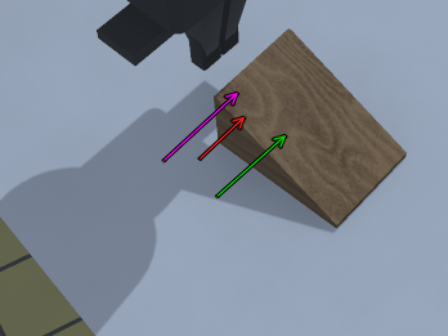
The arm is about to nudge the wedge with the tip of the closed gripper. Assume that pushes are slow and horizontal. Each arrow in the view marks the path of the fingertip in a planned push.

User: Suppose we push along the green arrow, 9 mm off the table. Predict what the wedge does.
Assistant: It slides along with almost no turn.
